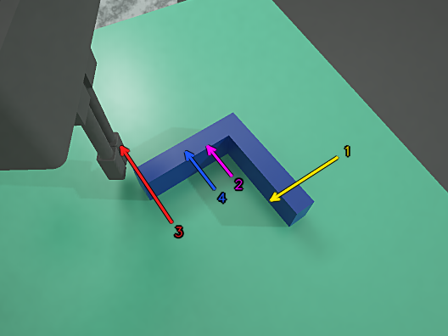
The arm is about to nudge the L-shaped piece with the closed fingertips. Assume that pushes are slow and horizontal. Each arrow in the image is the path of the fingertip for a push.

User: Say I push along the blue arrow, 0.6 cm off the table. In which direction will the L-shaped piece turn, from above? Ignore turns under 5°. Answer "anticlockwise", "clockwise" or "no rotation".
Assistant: clockwise

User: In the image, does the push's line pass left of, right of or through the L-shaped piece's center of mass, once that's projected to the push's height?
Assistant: Left of it

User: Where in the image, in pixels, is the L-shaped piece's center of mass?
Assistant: (226, 164)

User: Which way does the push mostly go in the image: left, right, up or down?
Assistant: up

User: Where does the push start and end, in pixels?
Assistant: From (214, 188) to (186, 152)
